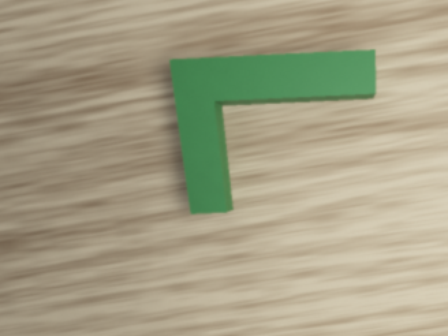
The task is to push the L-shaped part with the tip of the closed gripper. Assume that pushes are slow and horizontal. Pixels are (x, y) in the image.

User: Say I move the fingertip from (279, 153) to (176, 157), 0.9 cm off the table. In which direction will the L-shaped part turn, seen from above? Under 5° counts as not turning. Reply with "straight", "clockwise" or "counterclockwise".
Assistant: clockwise
